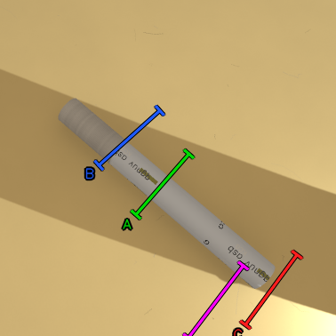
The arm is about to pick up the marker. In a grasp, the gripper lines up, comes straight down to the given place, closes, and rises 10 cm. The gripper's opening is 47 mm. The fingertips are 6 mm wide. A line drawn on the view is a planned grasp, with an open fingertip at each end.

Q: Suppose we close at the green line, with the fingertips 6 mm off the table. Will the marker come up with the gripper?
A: Yes.
